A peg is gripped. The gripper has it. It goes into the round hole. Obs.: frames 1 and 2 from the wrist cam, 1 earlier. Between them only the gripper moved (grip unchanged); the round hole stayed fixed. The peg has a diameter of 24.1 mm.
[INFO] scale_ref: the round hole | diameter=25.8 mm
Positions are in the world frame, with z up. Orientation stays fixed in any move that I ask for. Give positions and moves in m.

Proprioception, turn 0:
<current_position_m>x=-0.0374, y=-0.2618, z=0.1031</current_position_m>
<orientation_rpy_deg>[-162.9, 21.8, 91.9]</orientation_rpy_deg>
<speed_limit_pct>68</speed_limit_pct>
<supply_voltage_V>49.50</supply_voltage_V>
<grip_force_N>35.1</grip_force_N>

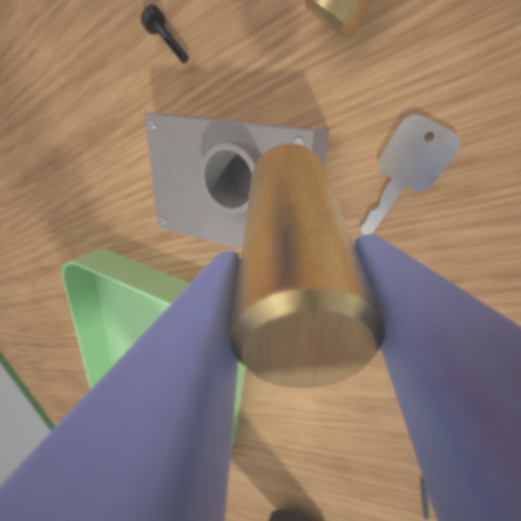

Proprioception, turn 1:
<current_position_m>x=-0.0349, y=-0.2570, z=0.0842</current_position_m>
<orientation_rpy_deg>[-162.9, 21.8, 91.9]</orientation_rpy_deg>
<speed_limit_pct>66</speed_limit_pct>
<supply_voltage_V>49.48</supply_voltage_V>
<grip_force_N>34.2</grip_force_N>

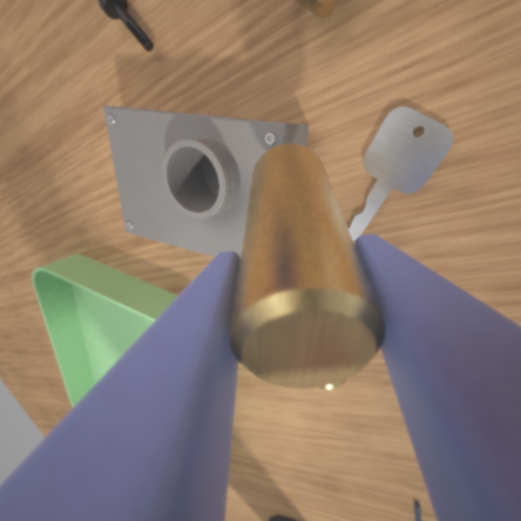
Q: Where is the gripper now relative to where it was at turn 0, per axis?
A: x=0.0025, y=0.0048, z=-0.0189
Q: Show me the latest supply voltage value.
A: 49.48 V
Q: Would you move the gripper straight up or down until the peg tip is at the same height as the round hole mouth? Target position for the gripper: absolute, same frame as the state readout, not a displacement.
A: x=-0.0349, y=-0.2570, z=0.0781
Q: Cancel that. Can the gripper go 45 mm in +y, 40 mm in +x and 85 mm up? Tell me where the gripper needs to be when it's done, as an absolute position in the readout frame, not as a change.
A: x=0.0051, y=-0.2120, z=0.1692
